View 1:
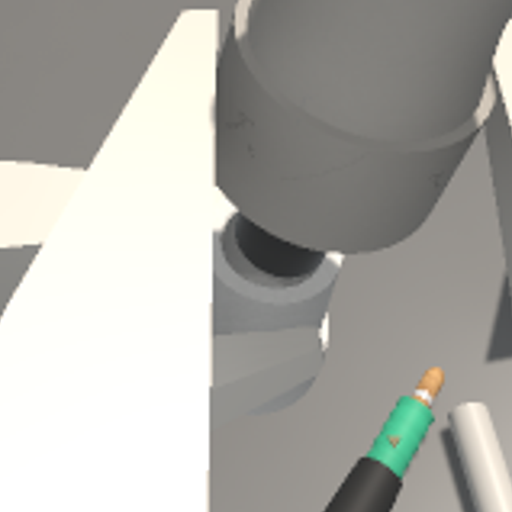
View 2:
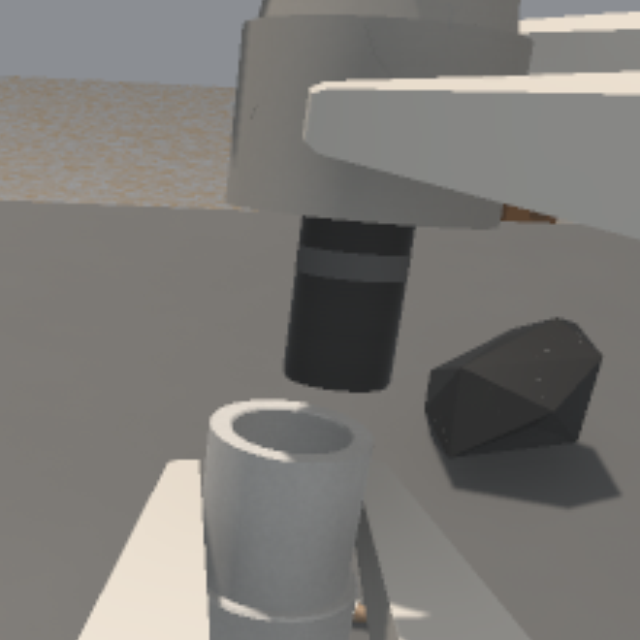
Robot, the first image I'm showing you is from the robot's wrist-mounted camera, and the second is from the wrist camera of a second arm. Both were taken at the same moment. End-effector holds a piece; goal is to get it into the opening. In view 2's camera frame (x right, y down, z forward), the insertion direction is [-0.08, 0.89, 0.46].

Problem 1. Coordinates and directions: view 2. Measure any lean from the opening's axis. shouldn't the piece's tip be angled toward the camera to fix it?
no
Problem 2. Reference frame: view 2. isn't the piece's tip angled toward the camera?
yes
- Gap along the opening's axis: 7 mm
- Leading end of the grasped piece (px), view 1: (279, 239)
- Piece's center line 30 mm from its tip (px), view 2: (375, 99)
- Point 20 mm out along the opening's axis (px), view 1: (294, 147)
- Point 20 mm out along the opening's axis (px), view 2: (316, 259)
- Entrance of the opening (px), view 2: (291, 429)
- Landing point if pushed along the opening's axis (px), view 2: (326, 432)
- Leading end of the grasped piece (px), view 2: (335, 380)
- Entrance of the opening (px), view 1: (272, 242)
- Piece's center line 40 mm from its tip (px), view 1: (378, 20)
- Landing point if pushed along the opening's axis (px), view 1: (272, 268)
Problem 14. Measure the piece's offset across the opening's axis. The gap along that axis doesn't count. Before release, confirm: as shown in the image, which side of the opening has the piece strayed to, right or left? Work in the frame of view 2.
Right
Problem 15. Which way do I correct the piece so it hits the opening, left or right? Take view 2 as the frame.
left
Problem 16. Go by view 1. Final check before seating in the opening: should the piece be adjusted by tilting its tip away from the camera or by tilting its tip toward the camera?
It should be adjusted by tilting its tip 2° away from the camera.
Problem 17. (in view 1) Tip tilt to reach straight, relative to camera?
2° away from the camera.
